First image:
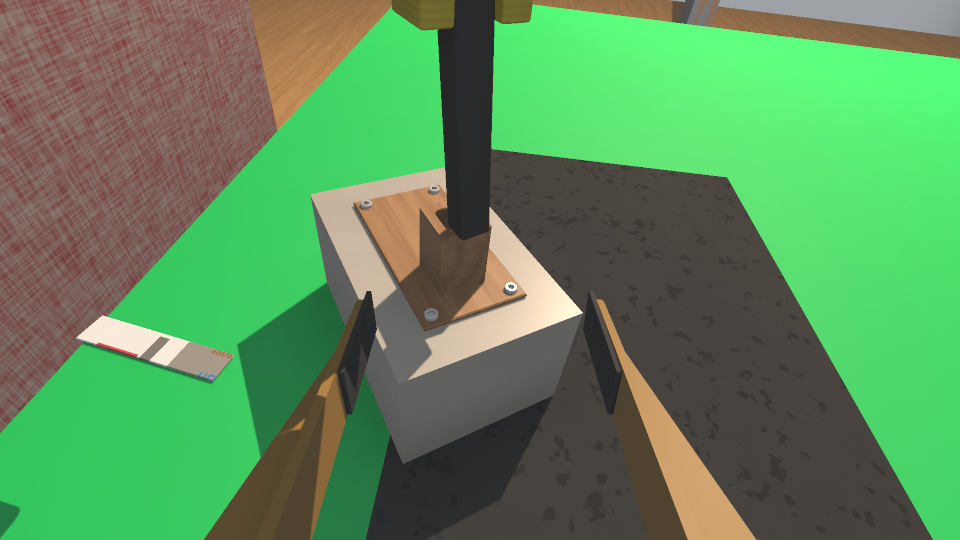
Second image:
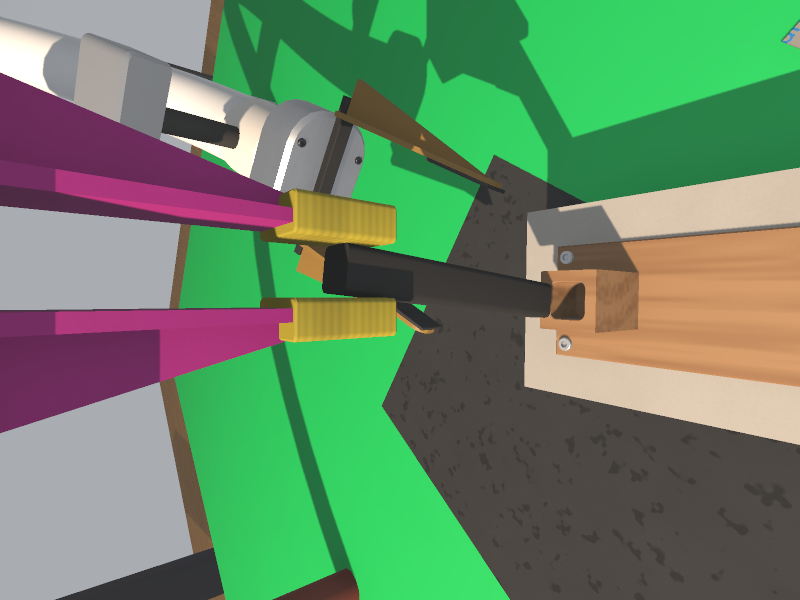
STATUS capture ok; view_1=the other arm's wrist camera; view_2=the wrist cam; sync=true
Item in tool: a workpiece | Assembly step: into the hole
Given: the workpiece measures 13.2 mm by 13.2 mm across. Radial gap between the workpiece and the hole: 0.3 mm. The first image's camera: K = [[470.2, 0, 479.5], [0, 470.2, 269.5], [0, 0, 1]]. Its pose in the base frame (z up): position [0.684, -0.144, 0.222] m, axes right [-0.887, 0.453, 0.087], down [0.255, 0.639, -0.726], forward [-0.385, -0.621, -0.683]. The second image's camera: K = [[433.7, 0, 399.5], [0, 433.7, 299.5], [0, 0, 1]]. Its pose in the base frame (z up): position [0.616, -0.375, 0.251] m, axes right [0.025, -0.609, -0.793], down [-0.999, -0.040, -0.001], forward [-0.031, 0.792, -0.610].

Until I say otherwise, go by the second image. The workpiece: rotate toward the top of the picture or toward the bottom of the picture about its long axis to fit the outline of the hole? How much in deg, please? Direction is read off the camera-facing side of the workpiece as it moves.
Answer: 1° down

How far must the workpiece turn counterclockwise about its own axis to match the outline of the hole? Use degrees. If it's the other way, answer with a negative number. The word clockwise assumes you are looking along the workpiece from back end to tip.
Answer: -1

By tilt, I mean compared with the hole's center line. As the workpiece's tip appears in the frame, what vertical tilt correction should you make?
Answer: Tip tilted up

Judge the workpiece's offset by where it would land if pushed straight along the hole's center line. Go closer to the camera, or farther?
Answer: Closer.

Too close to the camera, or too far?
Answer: Too far.
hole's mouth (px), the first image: (455, 216)
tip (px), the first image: (468, 226)
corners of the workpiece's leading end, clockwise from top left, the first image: (446, 221), (475, 211), (491, 230), (461, 241)
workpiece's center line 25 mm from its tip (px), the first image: (467, 173)
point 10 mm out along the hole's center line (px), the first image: (456, 196)
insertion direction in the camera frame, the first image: [-0.09, 0.73, 0.68]
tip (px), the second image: (535, 300)
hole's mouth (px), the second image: (566, 300)
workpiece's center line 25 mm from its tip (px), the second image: (493, 293)
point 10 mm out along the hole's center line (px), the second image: (551, 300)
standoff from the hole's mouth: 3.1 mm
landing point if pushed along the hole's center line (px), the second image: (540, 300)
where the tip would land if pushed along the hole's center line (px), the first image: (468, 232)

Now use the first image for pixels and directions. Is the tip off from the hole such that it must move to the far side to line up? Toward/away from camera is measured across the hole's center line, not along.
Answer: yes

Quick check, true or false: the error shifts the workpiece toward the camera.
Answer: True

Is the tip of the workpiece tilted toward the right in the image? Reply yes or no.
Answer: yes

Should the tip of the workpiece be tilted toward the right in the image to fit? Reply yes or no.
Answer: no
